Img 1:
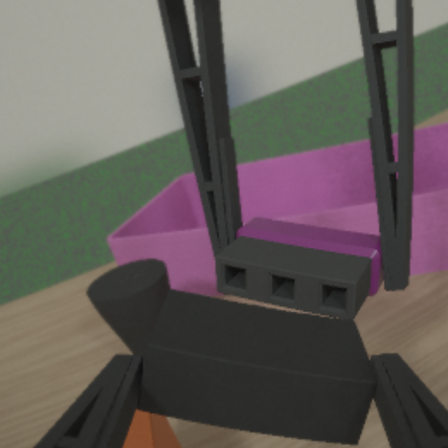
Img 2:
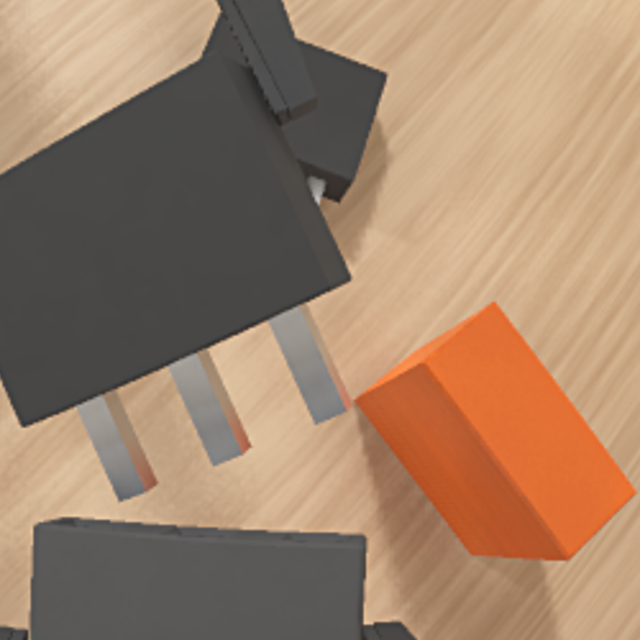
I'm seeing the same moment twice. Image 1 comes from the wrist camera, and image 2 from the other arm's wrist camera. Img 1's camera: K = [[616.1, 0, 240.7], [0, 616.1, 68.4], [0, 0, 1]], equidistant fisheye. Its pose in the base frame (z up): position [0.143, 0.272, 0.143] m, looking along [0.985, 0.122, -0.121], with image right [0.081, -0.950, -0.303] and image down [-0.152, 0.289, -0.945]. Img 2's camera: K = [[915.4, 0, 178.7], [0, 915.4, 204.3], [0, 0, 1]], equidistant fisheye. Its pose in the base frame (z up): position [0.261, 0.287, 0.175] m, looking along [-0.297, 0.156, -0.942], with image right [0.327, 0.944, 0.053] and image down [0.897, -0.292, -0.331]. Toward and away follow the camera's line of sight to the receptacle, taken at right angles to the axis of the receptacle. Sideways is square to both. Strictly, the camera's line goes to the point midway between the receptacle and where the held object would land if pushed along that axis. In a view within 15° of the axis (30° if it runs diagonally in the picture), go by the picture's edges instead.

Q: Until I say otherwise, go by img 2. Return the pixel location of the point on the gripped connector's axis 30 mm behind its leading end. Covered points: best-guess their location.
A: [118, 202]

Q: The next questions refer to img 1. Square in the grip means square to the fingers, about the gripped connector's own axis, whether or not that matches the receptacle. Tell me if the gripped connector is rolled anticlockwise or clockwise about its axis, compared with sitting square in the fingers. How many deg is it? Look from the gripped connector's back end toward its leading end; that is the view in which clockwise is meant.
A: Clockwise, 11°

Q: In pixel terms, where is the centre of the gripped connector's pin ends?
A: [256, 312]

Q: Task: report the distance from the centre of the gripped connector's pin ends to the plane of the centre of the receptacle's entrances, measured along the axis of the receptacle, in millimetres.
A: 8.0 mm

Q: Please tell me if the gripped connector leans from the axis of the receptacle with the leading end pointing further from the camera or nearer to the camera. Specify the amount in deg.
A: Further, 22°

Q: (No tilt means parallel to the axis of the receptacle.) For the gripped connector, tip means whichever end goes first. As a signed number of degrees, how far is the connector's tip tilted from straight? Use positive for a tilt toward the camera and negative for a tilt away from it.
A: -22°

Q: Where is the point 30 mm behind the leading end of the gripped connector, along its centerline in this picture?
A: [256, 378]

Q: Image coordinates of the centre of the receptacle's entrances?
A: [281, 289]

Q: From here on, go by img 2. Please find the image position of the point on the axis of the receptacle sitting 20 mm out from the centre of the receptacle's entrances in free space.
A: [210, 342]

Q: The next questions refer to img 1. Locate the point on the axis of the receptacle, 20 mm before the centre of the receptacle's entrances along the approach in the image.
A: [241, 333]

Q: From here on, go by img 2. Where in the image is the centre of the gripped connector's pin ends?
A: [232, 456]

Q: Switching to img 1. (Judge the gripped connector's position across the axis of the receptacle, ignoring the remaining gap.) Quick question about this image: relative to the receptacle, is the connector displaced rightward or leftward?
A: It's displaced leftward.

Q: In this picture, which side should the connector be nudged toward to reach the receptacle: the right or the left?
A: It should be nudged toward the right.

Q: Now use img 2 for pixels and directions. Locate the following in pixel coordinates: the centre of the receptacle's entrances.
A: [202, 531]

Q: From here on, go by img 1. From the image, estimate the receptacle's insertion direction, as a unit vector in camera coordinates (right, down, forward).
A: [0.45, -0.15, 0.88]

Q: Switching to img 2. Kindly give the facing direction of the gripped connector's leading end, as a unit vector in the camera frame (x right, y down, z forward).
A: [0.41, 0.90, -0.16]

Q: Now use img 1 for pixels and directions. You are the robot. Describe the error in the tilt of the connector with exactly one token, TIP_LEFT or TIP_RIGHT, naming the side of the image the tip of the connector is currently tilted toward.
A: TIP_LEFT

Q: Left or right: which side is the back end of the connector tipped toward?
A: Right

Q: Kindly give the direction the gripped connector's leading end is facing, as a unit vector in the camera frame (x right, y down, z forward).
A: [0.02, 0.00, 1.00]

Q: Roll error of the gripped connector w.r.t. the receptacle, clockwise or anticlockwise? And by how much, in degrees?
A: Clockwise, 10°

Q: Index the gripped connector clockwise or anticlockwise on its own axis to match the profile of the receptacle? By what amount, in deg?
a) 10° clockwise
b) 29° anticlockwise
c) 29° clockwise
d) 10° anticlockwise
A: d

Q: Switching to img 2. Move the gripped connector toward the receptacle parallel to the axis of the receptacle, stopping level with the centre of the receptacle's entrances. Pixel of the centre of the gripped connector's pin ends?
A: [229, 530]

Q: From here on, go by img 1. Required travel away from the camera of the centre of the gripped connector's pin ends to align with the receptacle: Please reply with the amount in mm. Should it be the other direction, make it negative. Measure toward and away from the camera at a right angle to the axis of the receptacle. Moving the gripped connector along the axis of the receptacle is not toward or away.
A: -3.4

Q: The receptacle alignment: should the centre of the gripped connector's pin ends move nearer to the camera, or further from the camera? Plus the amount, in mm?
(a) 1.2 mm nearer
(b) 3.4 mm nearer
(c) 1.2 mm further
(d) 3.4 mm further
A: b

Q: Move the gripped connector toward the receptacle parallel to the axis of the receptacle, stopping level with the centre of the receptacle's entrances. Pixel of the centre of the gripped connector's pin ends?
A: [271, 295]

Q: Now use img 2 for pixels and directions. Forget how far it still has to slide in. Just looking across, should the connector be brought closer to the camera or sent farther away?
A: closer

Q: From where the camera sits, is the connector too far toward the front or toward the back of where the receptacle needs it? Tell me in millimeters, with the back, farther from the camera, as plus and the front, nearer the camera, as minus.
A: +1.9 mm
